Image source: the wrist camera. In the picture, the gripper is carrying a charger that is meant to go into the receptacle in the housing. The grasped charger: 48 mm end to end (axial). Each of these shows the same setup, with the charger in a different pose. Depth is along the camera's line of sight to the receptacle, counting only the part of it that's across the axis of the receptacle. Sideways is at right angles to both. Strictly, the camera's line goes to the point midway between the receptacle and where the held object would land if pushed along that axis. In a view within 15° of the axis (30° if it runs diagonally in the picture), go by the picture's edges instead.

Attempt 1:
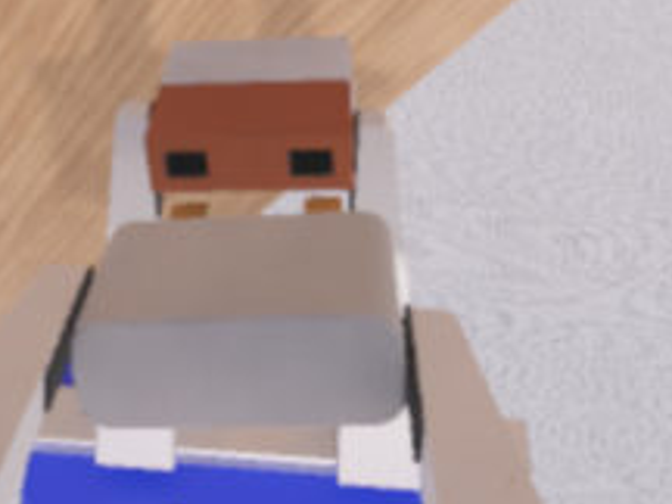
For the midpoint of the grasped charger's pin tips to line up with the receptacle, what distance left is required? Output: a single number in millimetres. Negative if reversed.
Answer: +2.7

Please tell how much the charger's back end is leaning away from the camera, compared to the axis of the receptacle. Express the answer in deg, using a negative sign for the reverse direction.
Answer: -7.9

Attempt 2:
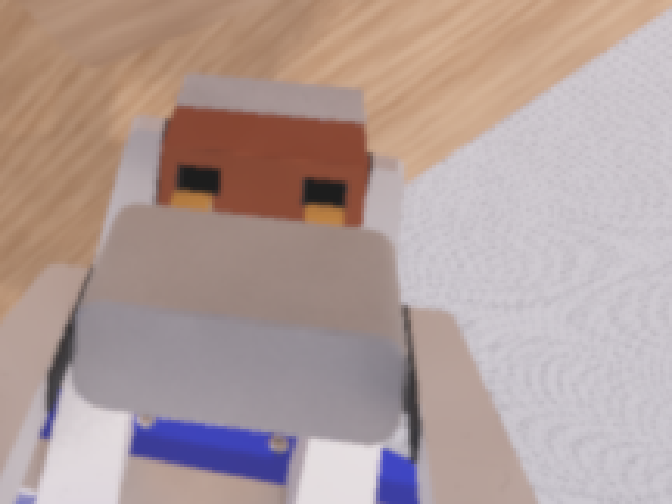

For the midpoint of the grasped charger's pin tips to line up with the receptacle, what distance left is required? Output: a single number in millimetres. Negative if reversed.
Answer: 0.0

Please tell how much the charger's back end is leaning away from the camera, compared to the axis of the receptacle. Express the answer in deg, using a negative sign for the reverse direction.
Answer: 0.0

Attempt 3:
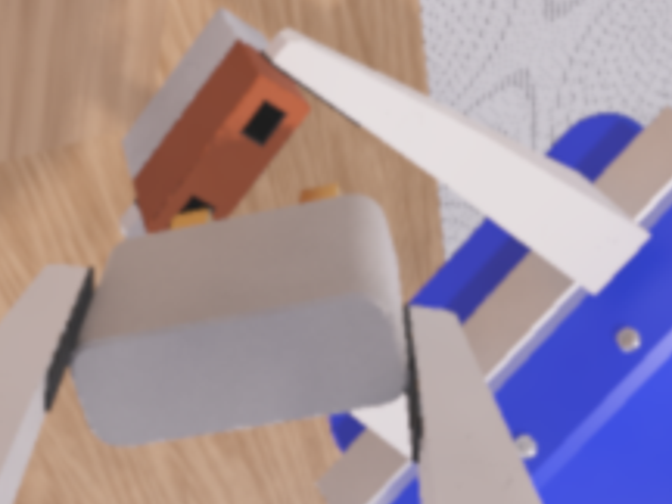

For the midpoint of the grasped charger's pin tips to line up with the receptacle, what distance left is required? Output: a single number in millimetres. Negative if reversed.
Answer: +2.0

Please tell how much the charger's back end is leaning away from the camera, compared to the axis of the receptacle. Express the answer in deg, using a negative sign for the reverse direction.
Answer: -8.5

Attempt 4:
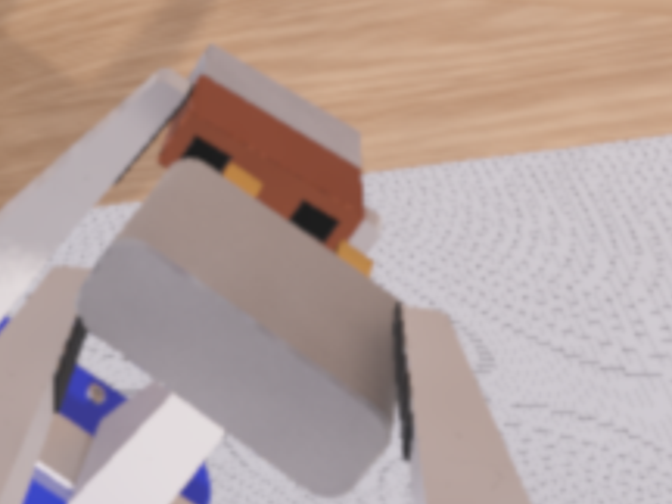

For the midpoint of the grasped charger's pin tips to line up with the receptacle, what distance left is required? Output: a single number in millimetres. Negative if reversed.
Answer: +6.7

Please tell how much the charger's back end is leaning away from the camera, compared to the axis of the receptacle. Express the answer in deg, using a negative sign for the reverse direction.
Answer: -1.3

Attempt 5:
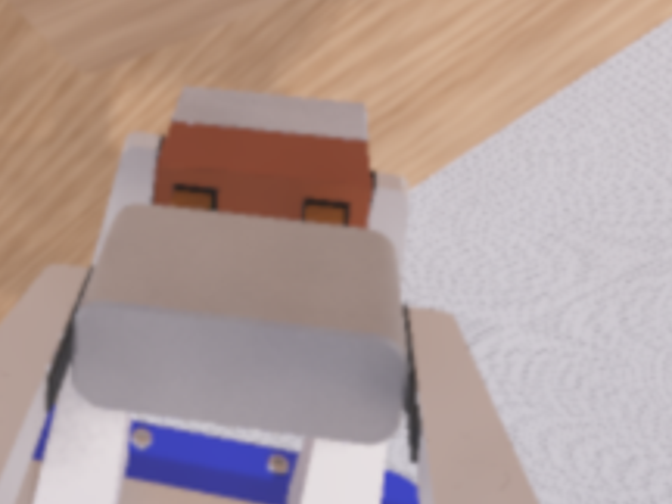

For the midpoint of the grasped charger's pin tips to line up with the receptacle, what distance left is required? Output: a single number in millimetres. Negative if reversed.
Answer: -0.3

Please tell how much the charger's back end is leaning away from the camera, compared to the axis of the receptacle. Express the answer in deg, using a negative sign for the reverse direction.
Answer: 0.0

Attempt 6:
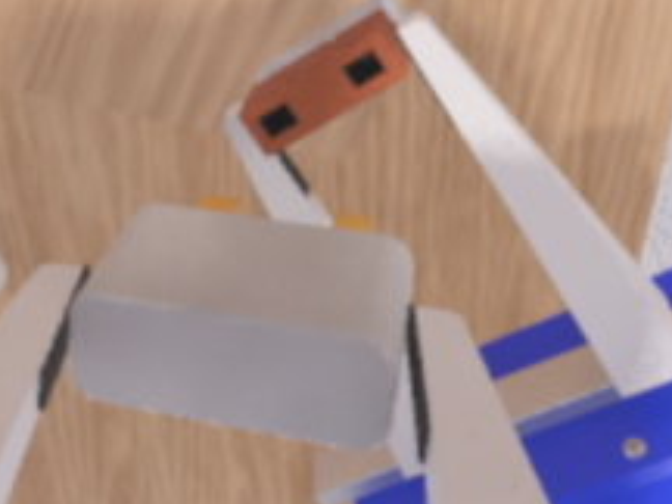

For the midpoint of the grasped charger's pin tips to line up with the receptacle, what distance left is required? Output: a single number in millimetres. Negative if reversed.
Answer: +1.5

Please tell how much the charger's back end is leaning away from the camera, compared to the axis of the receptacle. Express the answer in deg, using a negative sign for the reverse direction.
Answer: +2.4

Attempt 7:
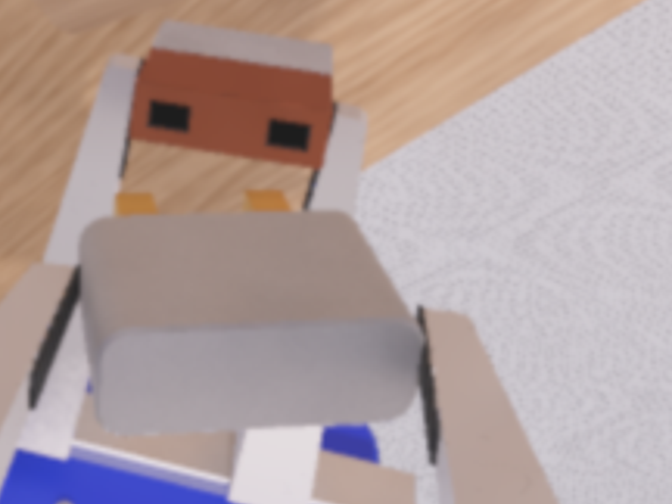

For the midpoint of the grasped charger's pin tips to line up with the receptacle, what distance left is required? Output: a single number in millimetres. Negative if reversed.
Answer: -2.2

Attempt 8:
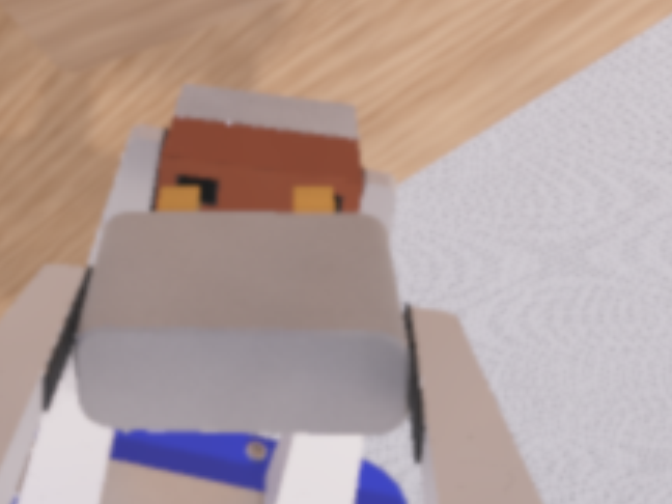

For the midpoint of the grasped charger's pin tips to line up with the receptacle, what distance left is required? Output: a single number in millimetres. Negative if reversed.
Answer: -2.0

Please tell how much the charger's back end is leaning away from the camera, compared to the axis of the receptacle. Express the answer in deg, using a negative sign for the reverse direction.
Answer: +4.9
